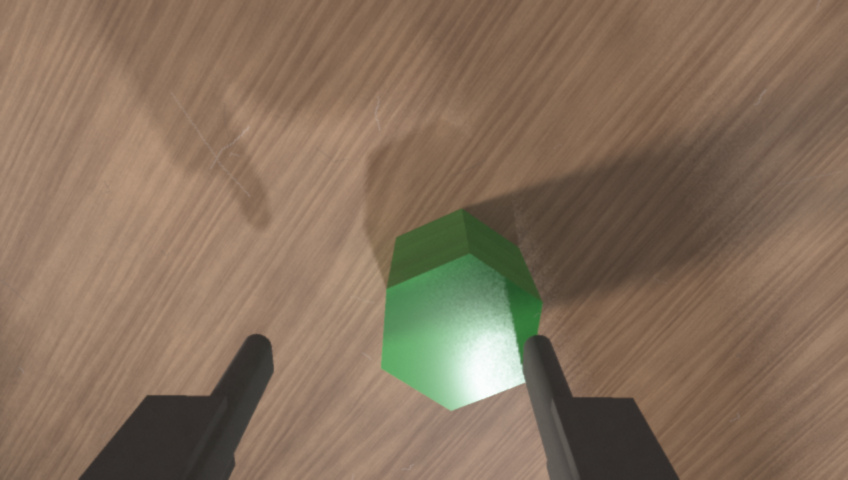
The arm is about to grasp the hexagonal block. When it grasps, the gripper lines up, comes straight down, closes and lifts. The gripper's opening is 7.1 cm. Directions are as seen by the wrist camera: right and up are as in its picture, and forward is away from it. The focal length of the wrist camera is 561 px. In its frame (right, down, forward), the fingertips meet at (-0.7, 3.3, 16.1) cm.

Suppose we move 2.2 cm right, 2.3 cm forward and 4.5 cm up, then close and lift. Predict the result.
It slips out as the fingers close.

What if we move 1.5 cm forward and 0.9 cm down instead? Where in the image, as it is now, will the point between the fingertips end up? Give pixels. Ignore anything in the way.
(400, 372)
